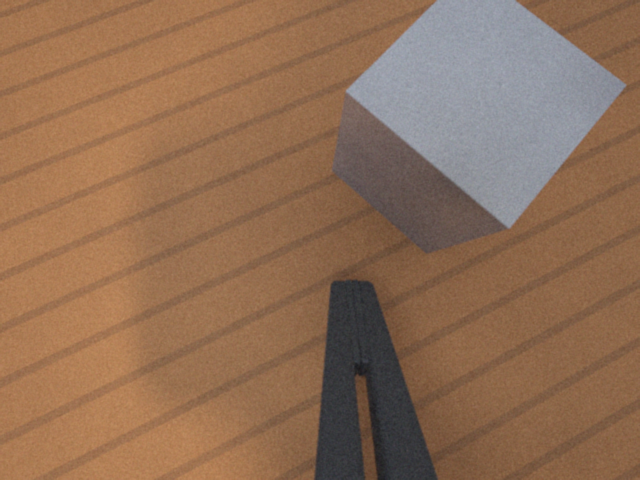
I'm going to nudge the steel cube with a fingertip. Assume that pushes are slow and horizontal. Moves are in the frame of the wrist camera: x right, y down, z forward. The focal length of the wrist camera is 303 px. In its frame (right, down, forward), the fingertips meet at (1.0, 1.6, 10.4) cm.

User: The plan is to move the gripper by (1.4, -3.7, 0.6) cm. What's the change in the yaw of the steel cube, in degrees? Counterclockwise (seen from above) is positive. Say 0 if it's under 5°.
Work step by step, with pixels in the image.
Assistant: The push goes from (350, 287) to (387, 182).
In the image, it goes mostly up.
The center of mass is at (444, 138). Projected to the push's height, it's at (426, 158).
The push's line passes left of the center of mass.
Pushing up, left of the center of mass, turns it clockwise.
Answer: -6
